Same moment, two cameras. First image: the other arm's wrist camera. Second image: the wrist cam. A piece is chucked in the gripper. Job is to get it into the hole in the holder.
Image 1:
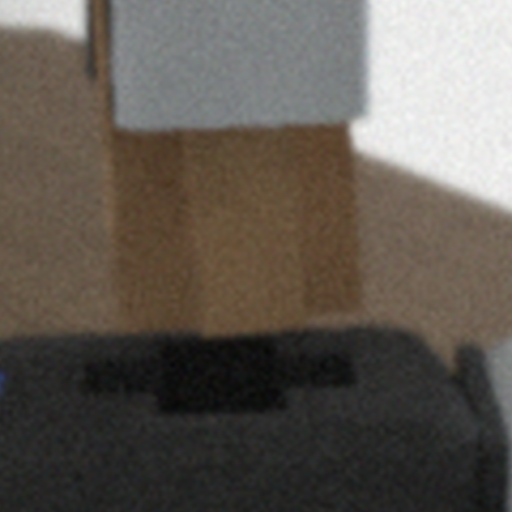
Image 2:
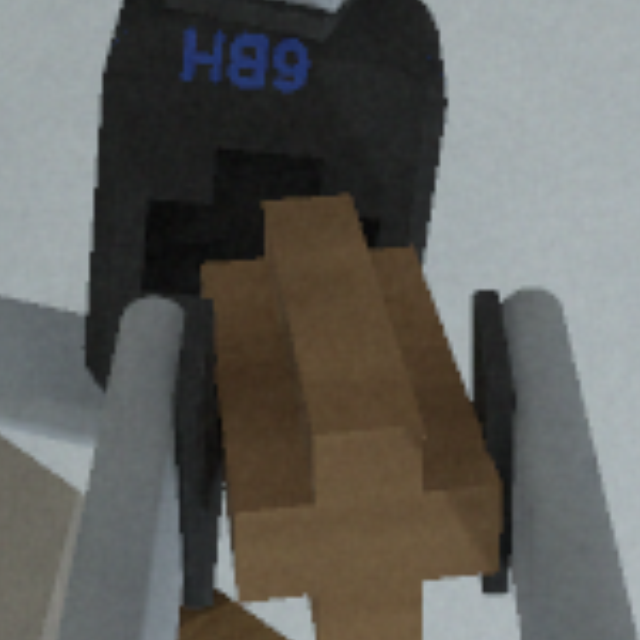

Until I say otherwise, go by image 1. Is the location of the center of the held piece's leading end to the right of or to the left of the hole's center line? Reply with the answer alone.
right

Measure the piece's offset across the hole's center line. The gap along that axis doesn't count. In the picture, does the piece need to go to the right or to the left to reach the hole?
It needs to go to the left.

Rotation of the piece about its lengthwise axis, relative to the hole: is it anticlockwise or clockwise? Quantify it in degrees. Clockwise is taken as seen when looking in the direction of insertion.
7° anticlockwise

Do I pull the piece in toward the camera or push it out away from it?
Pull it in toward the camera, 4.8 mm.

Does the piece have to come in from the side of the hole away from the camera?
Yes

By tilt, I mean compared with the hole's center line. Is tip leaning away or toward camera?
toward
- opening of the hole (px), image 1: (219, 373)
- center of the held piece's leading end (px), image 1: (237, 316)
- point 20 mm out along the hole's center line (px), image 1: (214, 120)
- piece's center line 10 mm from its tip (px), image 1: (229, 192)
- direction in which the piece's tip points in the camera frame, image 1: [0.06, 1.00, 0.03]
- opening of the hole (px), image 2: (259, 255)
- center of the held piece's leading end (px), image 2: (309, 292)
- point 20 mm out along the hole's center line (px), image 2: (251, 374)
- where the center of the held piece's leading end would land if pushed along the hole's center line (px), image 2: (309, 274)
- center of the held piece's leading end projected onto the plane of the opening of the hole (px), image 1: (237, 356)

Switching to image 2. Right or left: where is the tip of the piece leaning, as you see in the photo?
left

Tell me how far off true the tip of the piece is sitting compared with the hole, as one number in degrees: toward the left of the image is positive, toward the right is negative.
7°
